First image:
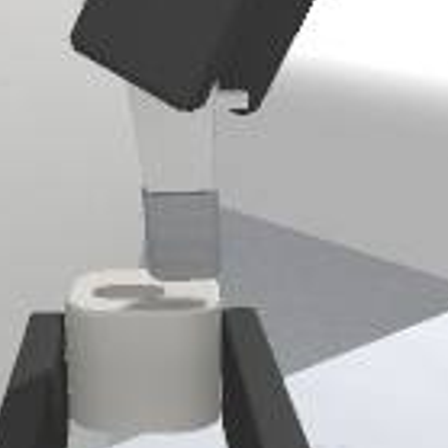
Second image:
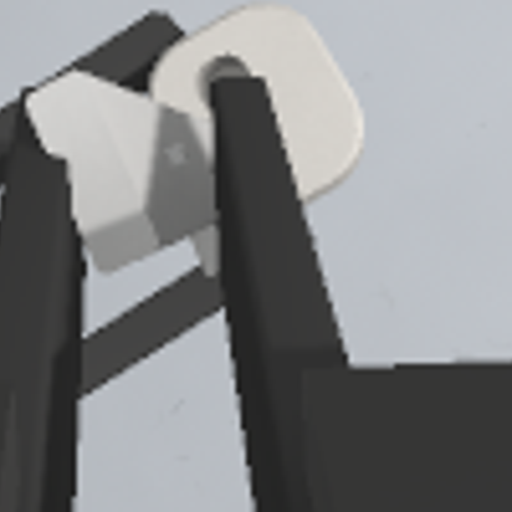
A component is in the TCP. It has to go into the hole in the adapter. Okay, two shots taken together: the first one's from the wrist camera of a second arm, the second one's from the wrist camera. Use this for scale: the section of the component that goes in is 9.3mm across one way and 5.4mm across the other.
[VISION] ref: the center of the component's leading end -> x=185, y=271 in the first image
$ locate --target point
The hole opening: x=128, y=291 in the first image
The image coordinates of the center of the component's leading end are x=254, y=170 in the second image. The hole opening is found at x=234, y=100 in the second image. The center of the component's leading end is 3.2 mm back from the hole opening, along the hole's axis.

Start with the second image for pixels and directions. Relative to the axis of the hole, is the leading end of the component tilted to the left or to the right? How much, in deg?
Right, 11°
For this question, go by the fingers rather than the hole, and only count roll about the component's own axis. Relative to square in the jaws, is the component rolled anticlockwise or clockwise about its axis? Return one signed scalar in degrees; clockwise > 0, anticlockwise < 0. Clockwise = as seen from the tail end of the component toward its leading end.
-23
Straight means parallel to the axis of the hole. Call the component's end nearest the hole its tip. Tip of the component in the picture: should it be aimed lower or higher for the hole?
lower
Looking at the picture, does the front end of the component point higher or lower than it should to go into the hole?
higher
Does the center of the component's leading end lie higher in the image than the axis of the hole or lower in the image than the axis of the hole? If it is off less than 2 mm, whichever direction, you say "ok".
Lower
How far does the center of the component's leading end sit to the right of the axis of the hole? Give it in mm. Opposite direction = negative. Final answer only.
2.1
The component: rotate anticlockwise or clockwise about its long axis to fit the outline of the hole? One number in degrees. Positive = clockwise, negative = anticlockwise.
-4
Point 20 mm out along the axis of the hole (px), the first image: x=124, y=141
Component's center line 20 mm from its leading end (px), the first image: x=175, y=123
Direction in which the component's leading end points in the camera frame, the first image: [0.10, 0.92, 0.37]
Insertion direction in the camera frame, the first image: [0.04, 0.98, 0.20]
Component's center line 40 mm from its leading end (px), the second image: x=114, y=170
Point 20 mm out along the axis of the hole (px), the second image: x=213, y=77
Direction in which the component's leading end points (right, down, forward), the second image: [0.35, 0.17, 0.92]
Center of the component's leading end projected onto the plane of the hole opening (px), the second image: x=256, y=172
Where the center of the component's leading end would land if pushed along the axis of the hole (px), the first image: x=185, y=295
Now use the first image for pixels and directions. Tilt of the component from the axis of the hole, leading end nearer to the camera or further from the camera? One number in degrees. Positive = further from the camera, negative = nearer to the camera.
11
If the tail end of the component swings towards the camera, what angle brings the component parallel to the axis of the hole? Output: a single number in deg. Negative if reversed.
-11
